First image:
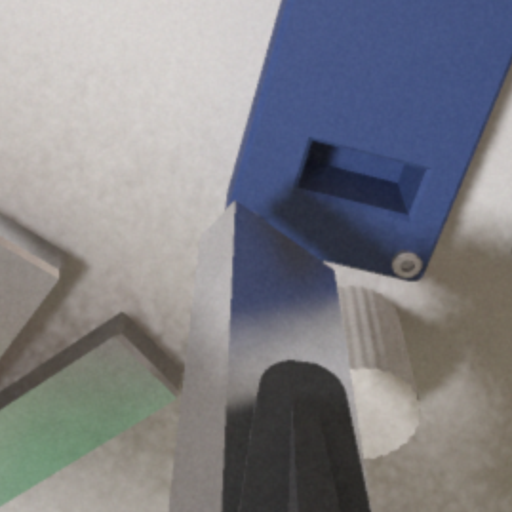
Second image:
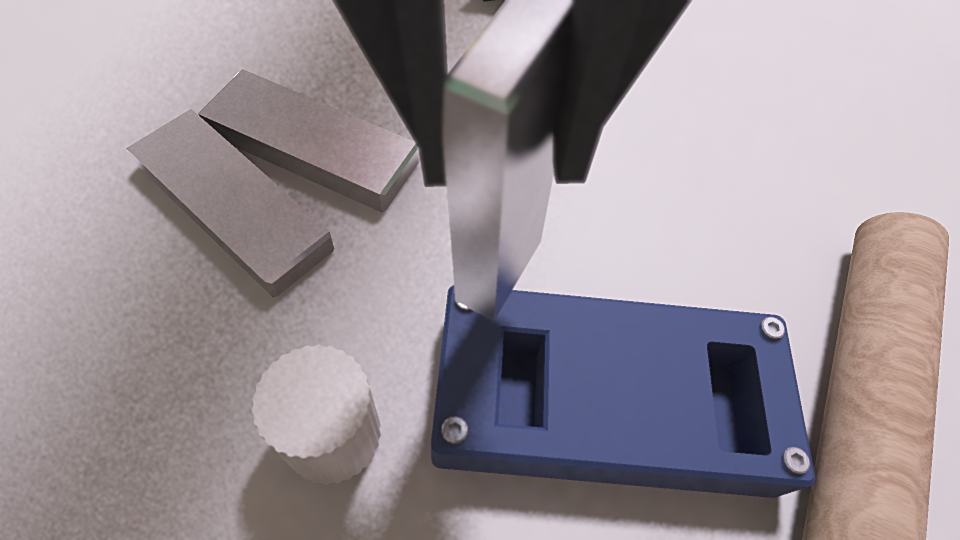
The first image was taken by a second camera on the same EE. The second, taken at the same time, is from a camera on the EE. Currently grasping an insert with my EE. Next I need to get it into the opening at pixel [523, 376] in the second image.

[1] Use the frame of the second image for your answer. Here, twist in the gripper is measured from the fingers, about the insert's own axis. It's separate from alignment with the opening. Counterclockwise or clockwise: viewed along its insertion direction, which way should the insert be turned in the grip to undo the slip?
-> It should be turned counterclockwise in the grip.
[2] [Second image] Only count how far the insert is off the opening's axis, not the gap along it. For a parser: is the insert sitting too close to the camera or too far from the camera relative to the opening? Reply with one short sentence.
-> It is too far from the camera.
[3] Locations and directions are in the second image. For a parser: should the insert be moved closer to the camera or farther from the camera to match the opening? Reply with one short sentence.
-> It should be moved closer to the camera.
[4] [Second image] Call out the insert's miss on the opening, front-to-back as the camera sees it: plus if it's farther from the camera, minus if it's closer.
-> +15 mm
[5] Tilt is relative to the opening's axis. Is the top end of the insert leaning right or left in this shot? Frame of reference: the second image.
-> Left.
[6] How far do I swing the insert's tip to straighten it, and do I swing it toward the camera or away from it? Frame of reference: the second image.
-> 3°, toward the camera
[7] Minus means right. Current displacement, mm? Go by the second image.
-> 12 mm
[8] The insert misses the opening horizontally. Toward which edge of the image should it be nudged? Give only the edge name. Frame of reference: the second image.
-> right
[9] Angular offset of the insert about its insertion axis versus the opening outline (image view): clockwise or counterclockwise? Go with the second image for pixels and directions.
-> clockwise
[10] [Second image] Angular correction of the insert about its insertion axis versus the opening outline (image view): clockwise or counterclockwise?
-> counterclockwise
